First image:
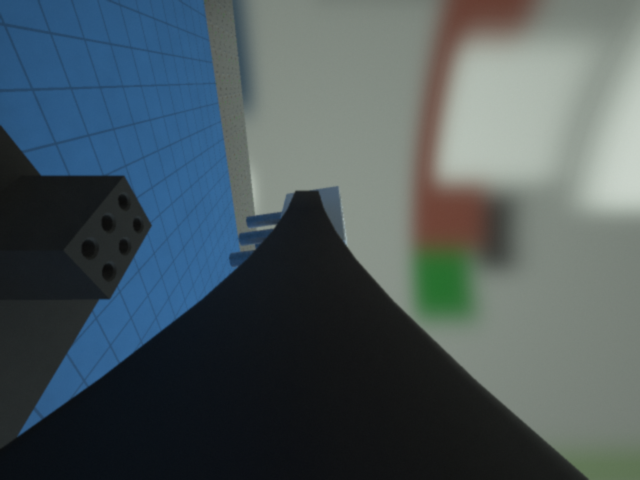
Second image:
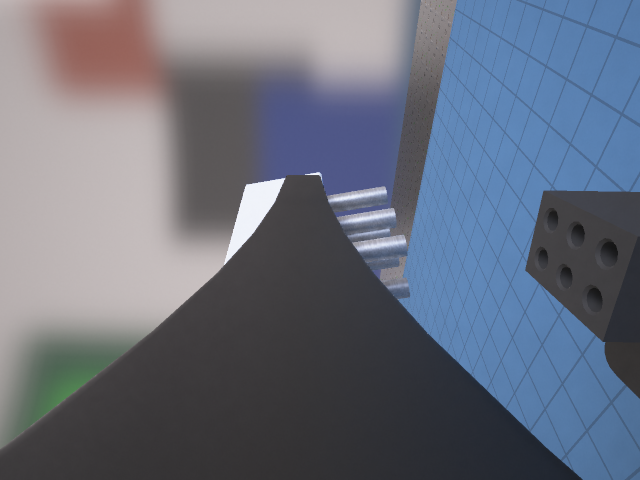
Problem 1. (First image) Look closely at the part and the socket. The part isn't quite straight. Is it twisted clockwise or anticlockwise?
clockwise
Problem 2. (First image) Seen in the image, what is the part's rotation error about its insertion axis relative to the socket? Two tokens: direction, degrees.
clockwise 12
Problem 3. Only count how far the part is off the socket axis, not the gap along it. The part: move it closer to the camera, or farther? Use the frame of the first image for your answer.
Closer
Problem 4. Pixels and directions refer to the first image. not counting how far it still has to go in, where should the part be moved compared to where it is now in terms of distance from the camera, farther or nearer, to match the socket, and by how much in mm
nearer, 1 mm
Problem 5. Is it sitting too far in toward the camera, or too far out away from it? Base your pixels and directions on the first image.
Too far out away from it
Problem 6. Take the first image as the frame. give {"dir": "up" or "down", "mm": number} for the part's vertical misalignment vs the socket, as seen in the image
{"dir": "down", "mm": 4}
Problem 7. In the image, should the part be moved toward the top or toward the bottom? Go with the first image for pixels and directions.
Top
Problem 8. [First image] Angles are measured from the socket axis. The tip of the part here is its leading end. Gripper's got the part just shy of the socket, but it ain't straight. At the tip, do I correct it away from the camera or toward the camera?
Toward
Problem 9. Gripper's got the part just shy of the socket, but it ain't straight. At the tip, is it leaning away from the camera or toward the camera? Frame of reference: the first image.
Away
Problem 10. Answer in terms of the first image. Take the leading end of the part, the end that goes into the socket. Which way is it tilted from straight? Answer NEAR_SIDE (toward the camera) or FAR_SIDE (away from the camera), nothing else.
FAR_SIDE
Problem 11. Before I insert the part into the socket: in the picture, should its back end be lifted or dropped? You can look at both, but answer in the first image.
Dropped
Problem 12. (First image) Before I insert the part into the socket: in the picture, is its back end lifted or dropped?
Lifted
